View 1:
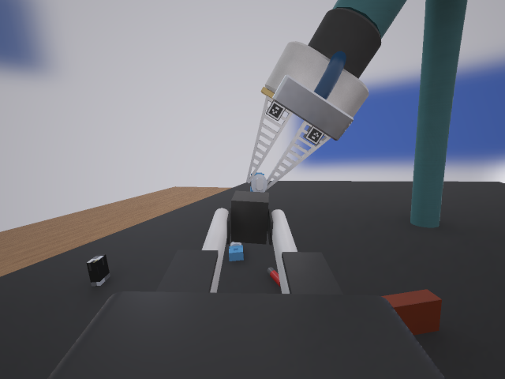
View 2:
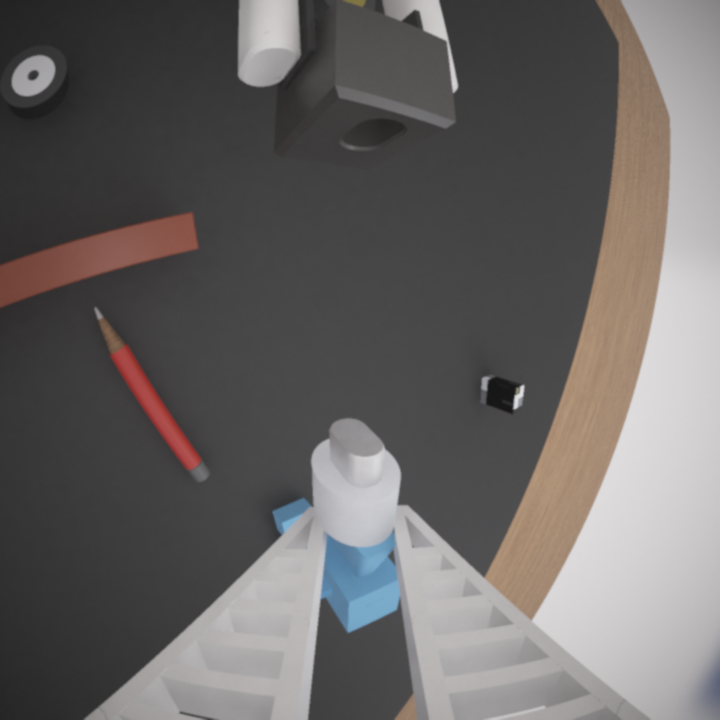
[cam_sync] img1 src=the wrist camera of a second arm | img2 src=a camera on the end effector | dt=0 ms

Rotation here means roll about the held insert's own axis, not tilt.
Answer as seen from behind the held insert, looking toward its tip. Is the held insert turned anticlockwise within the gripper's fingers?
No

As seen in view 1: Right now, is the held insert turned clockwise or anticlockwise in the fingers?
Anticlockwise

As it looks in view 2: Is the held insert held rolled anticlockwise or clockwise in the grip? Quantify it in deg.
Anticlockwise, 29°

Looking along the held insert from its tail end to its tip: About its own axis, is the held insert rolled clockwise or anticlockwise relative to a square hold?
Clockwise
